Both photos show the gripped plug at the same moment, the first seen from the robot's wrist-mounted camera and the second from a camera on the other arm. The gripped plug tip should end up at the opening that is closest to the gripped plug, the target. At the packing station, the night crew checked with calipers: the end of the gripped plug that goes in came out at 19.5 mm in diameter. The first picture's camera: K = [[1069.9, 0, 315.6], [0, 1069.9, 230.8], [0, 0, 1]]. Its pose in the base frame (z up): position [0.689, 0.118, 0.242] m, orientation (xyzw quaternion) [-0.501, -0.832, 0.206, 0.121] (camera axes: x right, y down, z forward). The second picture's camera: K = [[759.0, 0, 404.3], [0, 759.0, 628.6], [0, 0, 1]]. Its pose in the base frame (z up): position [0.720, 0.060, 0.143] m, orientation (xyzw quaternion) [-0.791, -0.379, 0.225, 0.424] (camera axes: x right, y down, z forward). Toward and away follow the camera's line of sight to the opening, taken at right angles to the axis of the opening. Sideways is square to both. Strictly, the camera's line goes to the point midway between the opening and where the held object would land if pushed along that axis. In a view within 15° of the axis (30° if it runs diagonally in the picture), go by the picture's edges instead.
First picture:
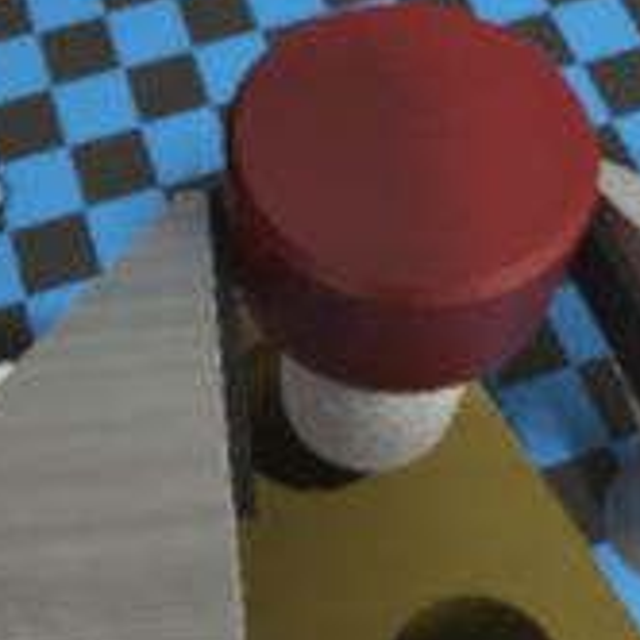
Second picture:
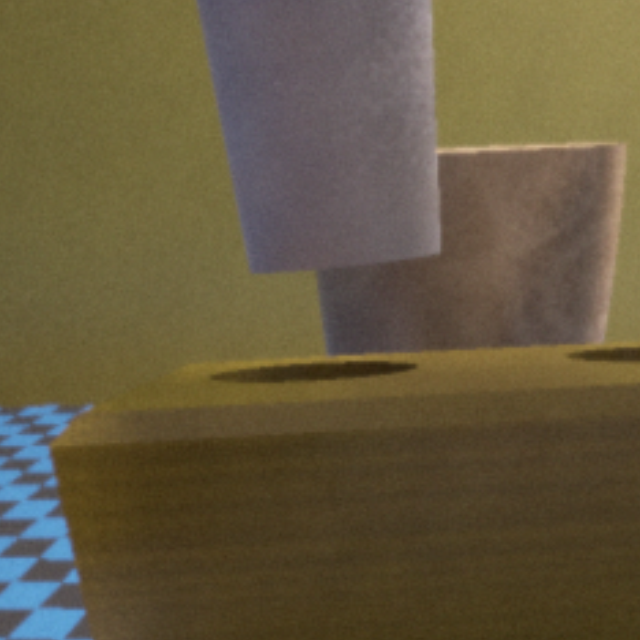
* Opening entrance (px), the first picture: (311, 406)
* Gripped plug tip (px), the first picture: (368, 387)
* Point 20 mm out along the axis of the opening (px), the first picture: (337, 328)
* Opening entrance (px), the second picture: (314, 370)
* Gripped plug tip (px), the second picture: (345, 261)
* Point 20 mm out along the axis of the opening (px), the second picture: (294, 127)
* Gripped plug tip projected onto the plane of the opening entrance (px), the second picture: (352, 365)
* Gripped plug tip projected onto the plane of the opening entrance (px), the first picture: (354, 420)
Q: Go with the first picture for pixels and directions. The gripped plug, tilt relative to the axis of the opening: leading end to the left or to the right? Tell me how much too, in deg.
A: Right, 6°
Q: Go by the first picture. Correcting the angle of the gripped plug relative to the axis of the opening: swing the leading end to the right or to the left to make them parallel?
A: Left
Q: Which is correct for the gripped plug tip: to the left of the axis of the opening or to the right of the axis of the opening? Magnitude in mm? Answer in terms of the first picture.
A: Right, 5 mm
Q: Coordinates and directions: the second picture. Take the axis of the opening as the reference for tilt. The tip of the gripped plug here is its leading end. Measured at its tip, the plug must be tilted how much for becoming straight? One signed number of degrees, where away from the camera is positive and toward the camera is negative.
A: -5°
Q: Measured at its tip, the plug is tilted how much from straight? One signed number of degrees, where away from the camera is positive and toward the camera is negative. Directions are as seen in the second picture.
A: +5°
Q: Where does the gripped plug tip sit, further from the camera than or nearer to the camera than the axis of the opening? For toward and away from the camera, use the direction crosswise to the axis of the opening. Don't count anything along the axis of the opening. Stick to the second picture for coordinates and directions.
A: Further
